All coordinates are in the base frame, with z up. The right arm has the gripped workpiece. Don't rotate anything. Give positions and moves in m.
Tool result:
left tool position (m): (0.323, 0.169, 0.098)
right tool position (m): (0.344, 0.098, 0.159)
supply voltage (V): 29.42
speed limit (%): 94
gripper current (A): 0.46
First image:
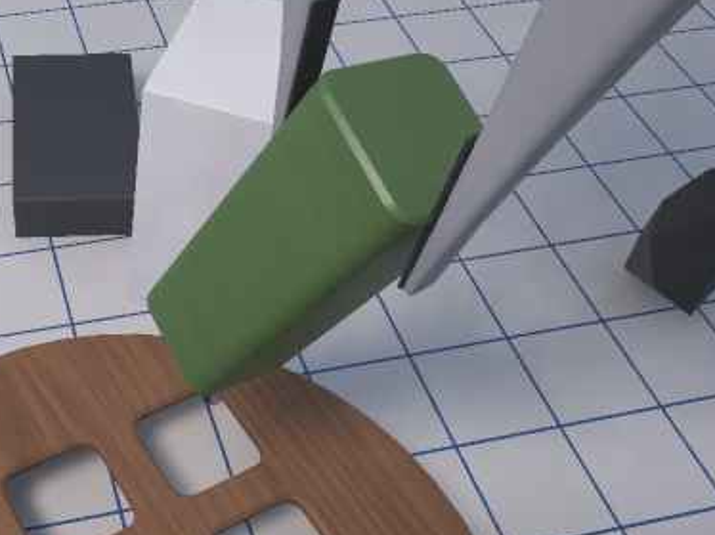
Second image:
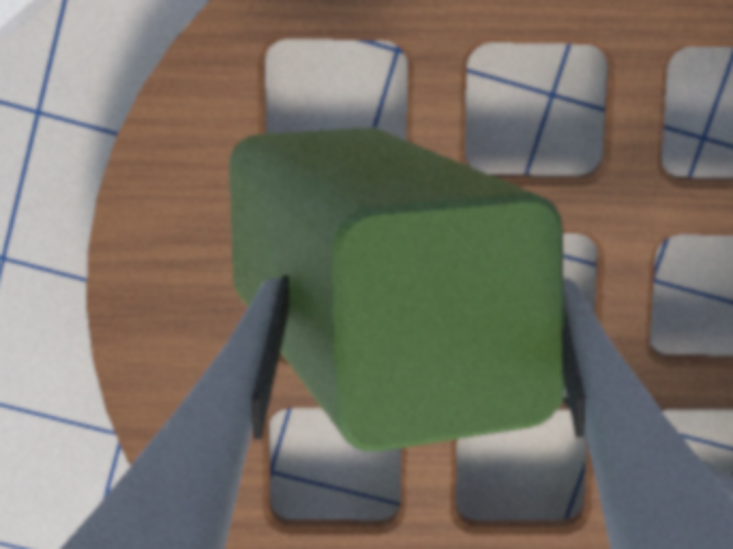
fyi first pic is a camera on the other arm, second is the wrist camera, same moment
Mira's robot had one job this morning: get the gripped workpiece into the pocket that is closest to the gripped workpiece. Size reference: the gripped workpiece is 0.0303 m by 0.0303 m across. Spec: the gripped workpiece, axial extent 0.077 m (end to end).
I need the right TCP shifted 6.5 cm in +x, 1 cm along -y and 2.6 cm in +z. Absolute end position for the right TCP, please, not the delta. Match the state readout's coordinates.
(0.409, 0.088, 0.185)
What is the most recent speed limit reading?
94%
